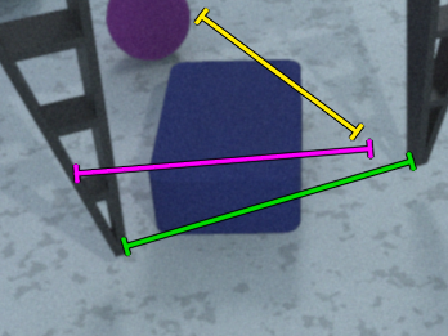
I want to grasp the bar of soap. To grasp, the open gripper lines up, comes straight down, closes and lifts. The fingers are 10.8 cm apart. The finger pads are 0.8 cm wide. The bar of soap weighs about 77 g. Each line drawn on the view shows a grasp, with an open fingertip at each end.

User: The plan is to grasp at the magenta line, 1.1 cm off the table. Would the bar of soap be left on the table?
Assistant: No
